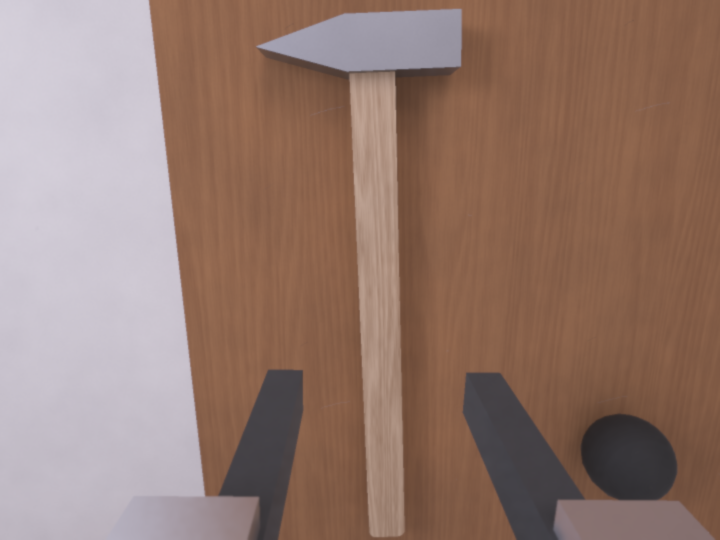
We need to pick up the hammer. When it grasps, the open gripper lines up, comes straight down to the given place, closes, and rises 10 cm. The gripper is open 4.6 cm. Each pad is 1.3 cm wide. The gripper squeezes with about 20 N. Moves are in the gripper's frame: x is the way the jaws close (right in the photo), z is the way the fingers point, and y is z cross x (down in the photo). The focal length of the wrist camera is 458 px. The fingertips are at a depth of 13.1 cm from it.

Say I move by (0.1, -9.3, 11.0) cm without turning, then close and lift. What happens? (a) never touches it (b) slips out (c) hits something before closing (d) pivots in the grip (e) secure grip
e
